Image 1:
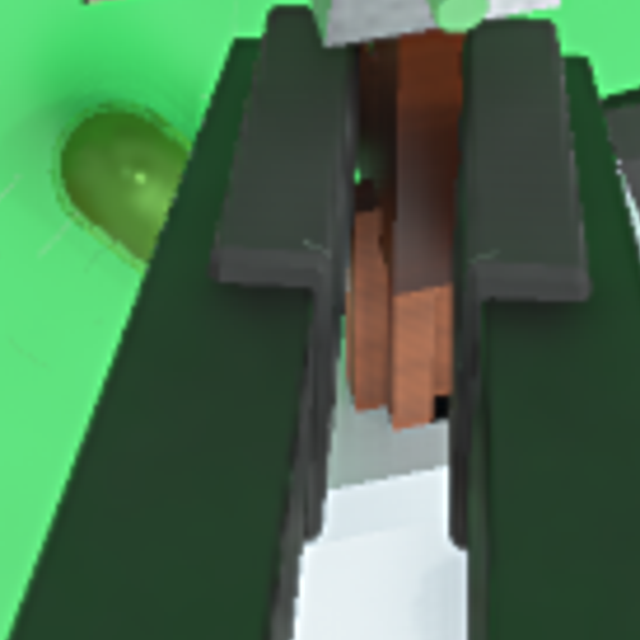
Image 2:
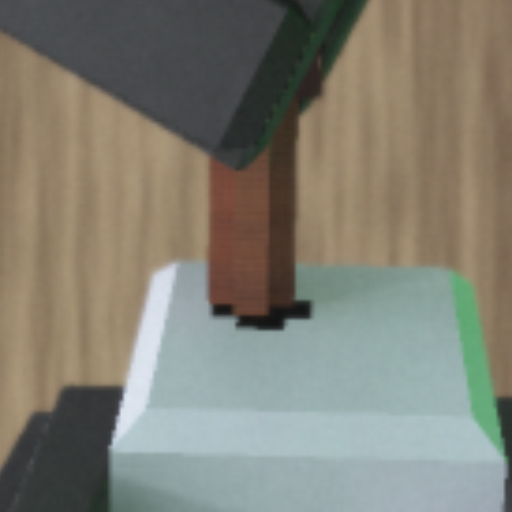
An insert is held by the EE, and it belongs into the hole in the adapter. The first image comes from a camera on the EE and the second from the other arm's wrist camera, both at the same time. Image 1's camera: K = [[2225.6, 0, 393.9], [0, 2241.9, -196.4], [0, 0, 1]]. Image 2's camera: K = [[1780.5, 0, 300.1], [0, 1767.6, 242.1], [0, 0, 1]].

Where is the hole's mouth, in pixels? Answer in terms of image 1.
[415, 374]
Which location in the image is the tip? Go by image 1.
[399, 387]
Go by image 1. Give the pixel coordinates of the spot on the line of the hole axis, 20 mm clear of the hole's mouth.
[426, 154]
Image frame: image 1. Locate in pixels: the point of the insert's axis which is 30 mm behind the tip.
[407, 38]
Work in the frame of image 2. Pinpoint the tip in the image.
[251, 299]
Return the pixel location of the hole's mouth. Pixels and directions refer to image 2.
[262, 308]
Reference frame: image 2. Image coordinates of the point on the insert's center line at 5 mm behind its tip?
[252, 232]
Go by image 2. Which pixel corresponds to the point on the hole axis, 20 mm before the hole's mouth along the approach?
[266, 30]
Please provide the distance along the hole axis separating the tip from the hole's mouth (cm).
0.0 cm
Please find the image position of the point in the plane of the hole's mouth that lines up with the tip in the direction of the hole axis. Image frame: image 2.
[251, 301]
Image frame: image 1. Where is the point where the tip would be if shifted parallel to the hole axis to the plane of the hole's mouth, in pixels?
[399, 389]
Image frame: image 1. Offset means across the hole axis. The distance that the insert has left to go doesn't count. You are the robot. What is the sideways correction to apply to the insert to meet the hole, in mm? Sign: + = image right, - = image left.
+1 mm
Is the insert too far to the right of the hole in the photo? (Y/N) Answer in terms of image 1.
N
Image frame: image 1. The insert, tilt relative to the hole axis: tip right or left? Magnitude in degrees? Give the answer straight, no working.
Right, 1°
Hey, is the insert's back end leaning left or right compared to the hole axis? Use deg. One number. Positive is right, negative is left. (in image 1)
-1
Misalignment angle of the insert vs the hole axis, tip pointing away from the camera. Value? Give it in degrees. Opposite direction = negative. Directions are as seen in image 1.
0
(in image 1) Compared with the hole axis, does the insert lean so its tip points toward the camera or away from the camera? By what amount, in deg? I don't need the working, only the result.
0°
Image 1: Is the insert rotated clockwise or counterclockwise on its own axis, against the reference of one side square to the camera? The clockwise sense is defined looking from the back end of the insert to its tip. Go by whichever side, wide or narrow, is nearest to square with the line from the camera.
Counterclockwise
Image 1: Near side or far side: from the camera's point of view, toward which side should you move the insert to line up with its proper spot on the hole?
Far side
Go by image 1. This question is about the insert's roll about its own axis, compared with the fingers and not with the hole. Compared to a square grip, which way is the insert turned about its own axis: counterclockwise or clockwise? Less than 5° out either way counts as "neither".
Counterclockwise
